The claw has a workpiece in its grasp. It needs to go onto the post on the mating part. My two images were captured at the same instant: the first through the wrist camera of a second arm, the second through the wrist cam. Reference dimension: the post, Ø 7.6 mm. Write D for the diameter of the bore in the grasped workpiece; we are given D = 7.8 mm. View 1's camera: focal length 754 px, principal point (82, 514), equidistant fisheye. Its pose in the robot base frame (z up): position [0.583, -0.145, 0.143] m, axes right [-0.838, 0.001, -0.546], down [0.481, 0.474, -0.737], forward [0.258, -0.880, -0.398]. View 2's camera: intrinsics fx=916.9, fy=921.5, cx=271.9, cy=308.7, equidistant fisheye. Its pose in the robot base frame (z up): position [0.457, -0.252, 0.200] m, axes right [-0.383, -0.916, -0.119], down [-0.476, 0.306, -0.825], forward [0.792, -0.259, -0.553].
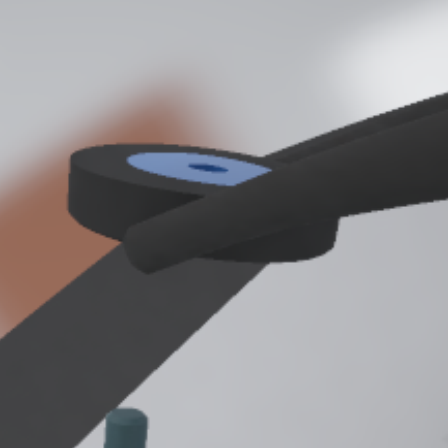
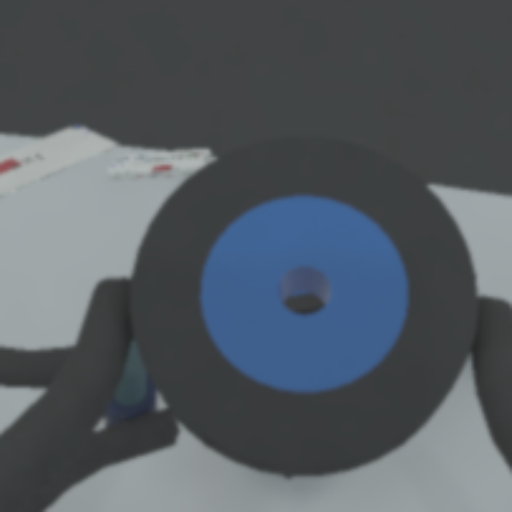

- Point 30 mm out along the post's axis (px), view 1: (140, 244)
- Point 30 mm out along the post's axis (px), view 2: (124, 294)
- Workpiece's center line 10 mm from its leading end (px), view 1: (207, 172)
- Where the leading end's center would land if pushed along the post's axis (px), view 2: (276, 378)
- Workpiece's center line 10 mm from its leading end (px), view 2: (304, 292)
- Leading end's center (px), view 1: (201, 221)
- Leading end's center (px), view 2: (303, 314)
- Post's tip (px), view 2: (127, 356)

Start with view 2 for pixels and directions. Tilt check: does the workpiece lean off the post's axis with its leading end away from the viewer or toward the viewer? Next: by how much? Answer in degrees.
Away, 5°

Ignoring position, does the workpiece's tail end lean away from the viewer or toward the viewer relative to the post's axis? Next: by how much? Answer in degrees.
Toward, 5°
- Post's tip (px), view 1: (127, 412)

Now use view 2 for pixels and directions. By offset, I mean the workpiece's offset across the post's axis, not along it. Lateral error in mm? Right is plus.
29.2 mm

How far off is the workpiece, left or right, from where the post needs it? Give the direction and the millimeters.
29.2 mm right

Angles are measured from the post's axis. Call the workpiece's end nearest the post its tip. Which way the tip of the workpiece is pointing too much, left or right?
It points too much to the right.
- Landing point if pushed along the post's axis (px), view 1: (186, 373)

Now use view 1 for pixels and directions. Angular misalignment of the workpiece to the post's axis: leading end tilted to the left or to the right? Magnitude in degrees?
Left, 1°
